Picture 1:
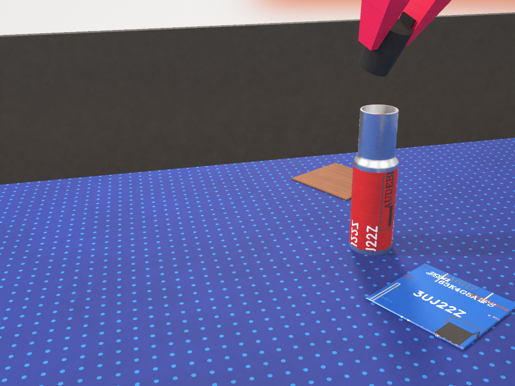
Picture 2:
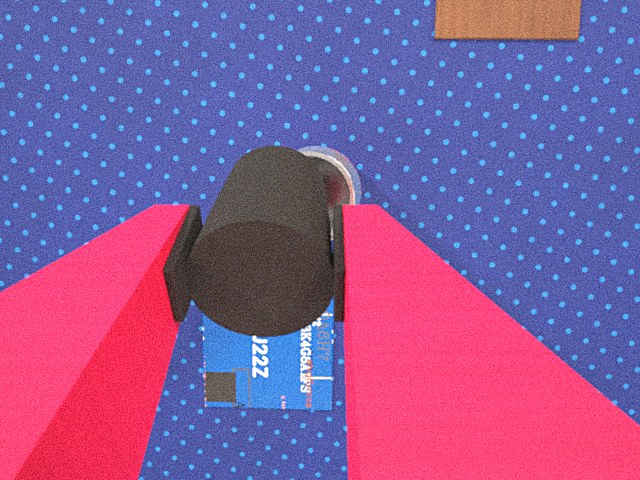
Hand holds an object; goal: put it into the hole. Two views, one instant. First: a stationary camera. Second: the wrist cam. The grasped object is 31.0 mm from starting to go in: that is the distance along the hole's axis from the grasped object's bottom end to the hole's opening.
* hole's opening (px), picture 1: (379, 109)
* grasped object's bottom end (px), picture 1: (373, 67)
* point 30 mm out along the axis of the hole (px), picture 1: (382, 68)
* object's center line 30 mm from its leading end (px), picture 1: (392, 30)
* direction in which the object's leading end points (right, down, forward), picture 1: [-0.30, 0.71, 0.64]
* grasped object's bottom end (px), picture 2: (276, 190)
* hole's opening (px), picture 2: (307, 199)
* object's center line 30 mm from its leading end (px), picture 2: (263, 268)
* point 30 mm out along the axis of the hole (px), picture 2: (297, 208)
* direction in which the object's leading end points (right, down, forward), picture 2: [0.00, -0.56, 0.83]
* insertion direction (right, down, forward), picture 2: [0.03, -0.13, 0.99]
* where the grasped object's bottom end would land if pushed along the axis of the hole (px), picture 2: (290, 185)
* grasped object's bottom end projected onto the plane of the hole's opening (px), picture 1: (370, 109)

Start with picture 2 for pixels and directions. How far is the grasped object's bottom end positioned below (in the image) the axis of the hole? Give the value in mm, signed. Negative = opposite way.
-4.2

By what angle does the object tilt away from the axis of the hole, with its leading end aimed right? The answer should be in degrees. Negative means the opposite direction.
-2

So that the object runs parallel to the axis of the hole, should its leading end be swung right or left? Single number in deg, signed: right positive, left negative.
2

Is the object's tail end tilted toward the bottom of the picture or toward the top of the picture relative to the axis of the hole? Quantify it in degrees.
down, 26°

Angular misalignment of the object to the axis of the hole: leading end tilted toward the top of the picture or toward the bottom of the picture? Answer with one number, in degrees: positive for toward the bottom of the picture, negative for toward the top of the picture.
-26
